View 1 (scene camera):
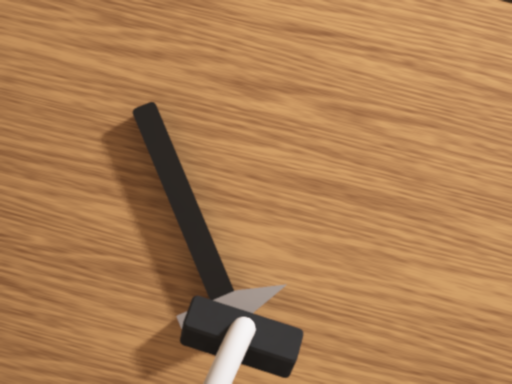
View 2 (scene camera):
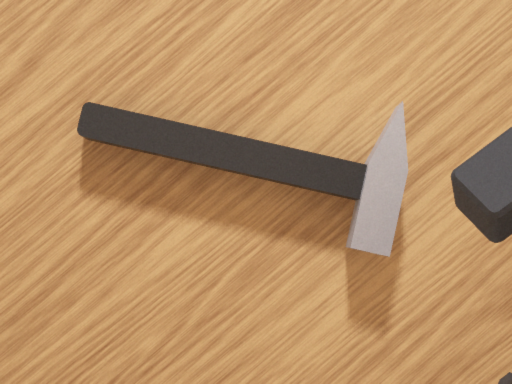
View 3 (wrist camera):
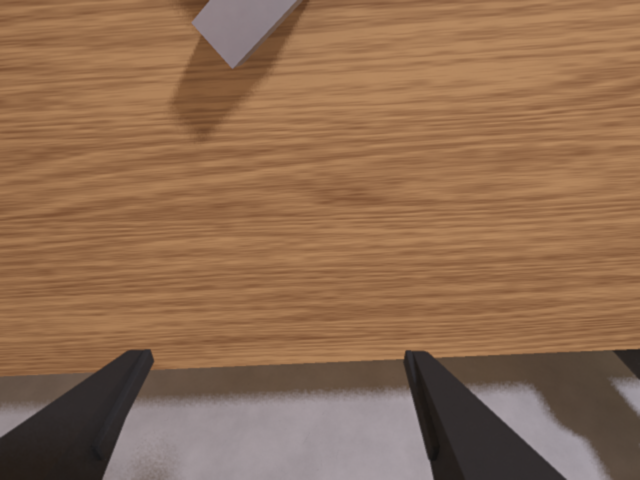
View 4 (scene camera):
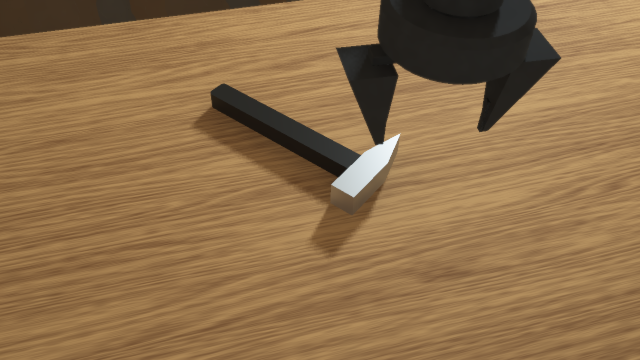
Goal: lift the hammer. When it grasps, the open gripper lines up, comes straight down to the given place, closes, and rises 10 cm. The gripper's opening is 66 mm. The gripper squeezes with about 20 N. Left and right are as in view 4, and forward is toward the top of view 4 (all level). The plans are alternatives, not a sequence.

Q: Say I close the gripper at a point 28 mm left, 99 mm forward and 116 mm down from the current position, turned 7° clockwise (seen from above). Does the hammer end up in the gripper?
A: No.

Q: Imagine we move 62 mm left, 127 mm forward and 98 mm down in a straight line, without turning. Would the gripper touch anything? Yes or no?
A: No

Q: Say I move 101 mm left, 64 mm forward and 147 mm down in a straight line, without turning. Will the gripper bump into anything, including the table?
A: Yes.

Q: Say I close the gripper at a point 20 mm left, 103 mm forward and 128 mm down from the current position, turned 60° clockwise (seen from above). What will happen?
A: It's held firmly, and lifts cleanly.

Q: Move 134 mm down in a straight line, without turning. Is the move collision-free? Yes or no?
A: Yes

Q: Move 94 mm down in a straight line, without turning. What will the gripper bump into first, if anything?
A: Nothing
